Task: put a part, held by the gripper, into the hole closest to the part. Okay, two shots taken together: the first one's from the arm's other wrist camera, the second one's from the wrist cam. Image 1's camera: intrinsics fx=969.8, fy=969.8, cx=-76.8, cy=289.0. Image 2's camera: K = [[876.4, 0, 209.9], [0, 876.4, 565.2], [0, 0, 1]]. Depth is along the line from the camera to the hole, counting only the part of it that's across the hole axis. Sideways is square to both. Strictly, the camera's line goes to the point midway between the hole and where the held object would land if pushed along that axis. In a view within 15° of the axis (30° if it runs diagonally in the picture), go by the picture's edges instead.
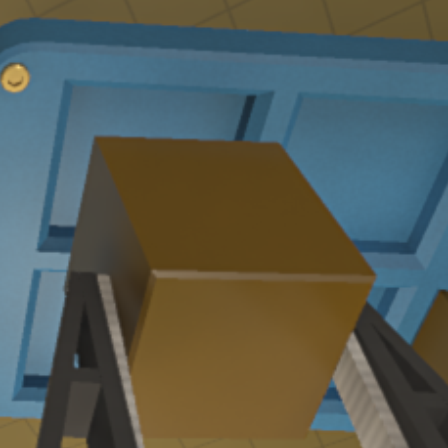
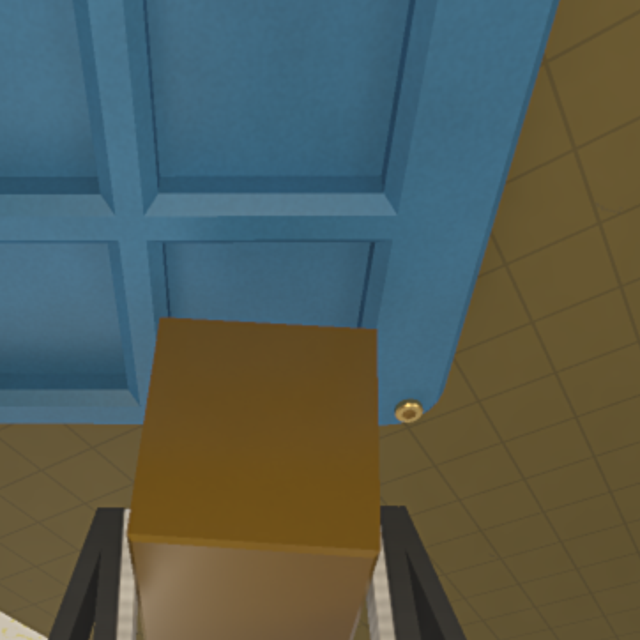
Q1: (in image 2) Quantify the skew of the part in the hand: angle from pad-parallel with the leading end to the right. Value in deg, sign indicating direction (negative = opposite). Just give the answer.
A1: 5
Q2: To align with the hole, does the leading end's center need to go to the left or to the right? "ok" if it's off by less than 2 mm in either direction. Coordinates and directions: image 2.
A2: ok
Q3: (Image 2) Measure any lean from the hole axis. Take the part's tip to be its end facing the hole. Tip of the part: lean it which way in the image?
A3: Left
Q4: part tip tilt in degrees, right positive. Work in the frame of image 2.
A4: 4
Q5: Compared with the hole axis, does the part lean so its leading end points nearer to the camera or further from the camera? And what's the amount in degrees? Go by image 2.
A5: Nearer, 1 deg
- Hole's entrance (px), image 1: (148, 175)
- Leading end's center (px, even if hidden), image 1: (165, 217)
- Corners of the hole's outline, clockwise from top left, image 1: (74, 91), (259, 101), (213, 251), (48, 243)
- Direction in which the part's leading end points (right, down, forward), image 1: [-0.06, -0.60, 0.79]
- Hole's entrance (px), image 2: (265, 332)
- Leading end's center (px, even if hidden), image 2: (263, 392)
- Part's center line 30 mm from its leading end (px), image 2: (250, 567)
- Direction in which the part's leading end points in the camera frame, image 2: [0.08, -0.86, 0.50]
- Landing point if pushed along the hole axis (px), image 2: (262, 332)
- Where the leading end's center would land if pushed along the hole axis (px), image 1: (151, 176)
